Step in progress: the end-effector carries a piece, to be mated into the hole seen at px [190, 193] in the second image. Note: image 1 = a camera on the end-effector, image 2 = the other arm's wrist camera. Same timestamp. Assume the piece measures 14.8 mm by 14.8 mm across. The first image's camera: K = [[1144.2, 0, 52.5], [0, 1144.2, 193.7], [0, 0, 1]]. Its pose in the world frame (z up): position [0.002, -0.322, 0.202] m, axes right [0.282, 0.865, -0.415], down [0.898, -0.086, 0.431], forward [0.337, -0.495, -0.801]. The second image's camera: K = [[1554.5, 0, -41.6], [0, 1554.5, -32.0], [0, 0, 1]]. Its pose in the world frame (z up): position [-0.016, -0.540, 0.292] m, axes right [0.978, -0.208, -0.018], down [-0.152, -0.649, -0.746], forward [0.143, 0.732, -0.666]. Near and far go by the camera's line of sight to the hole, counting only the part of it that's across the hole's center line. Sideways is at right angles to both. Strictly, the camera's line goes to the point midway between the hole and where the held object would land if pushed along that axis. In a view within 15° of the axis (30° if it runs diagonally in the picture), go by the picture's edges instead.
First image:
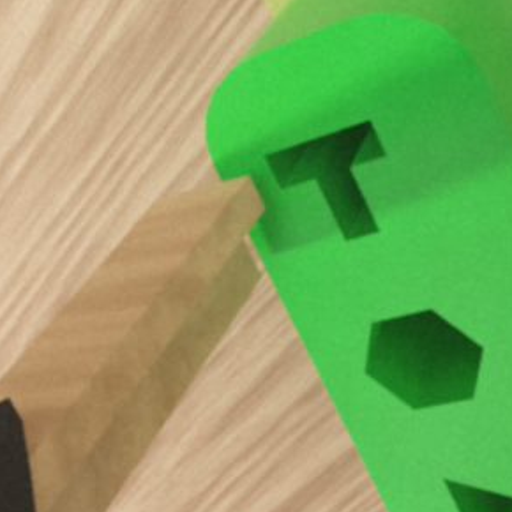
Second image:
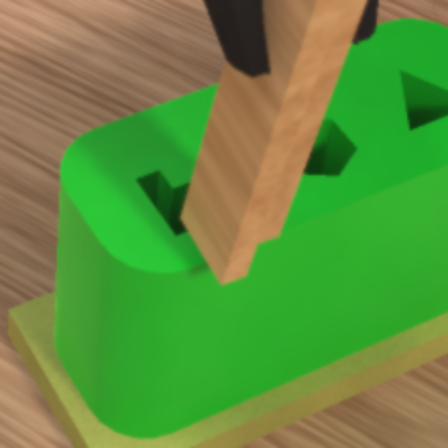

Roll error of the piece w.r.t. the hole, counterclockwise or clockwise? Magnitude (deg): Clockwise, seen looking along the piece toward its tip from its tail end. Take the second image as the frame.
clockwise, 2 degrees
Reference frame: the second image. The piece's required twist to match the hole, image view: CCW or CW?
CCW
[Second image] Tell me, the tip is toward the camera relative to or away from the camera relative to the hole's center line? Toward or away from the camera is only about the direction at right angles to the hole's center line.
toward
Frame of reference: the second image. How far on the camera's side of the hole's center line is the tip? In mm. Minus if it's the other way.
12.5
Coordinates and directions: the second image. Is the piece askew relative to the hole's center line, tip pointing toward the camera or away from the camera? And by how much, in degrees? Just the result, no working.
away, 4 degrees
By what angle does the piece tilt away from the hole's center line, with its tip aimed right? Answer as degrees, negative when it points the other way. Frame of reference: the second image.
-5
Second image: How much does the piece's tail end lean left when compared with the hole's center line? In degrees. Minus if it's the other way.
-5
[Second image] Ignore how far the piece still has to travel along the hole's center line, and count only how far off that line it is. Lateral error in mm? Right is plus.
9.4 mm
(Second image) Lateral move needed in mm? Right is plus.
-9.4 mm
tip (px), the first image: [225, 232]
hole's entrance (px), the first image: [339, 187]
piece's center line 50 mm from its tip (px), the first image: [42, 478]
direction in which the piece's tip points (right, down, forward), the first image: [0.49, -0.48, 0.72]
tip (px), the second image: [236, 239]
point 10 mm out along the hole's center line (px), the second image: [194, 158]
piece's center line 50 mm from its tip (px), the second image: [296, 61]
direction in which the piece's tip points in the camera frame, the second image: [-0.06, 0.68, 0.73]
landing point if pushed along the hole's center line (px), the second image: [233, 254]
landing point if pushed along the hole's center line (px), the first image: [235, 218]
